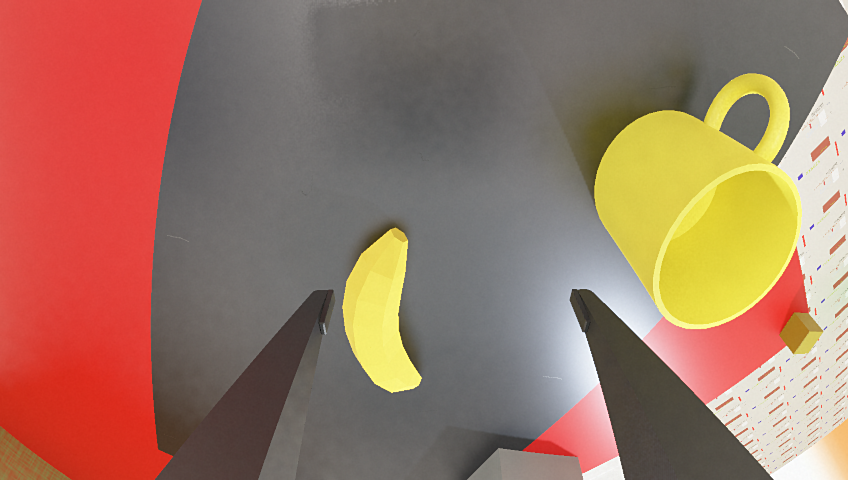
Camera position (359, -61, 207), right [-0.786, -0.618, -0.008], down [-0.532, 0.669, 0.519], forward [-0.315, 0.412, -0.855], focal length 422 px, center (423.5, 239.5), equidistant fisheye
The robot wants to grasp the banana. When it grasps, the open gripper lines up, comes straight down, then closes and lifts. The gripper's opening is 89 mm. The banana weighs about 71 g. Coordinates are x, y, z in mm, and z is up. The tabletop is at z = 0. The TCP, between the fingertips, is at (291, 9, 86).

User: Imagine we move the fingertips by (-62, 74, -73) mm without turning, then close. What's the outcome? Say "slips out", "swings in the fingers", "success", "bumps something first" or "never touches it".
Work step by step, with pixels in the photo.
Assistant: Open fingertips: (377, 340) and (514, 340)
Their height above the table: 13 mm
Way in: a finger hits the banana at (372, 355).
Answer: bumps something first

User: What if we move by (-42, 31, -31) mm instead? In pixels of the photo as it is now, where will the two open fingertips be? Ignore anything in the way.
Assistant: (384, 334) and (558, 332)

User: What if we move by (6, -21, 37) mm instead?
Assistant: (331, 322) and (641, 317)

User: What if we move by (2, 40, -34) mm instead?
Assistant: (302, 297) and (486, 299)

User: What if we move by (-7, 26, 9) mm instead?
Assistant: (314, 355) and (538, 356)
